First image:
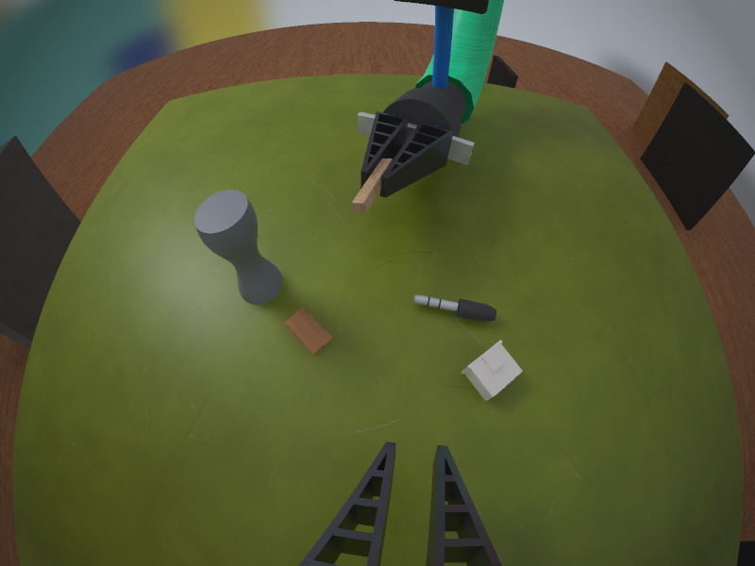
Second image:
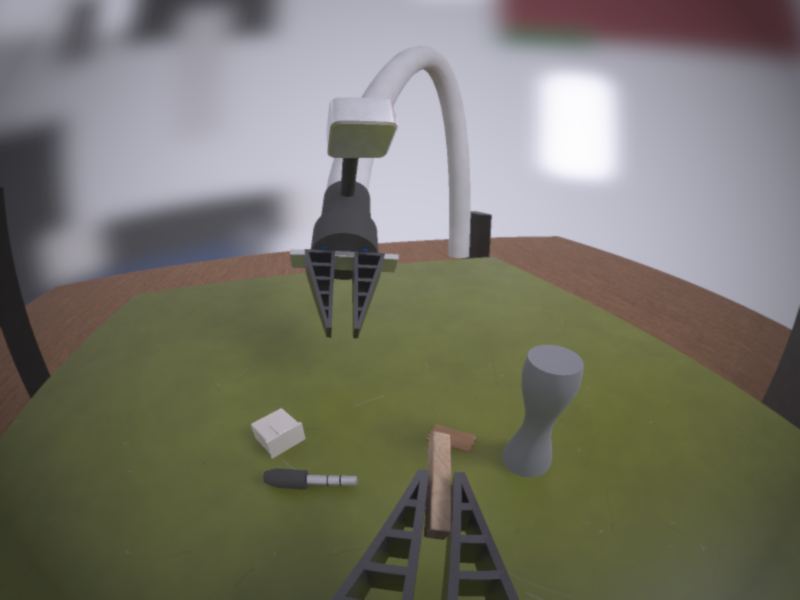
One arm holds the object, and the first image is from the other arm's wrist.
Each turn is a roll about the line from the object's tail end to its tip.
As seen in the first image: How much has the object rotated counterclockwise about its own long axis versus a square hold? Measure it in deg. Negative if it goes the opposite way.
15
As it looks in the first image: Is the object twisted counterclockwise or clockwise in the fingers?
counterclockwise
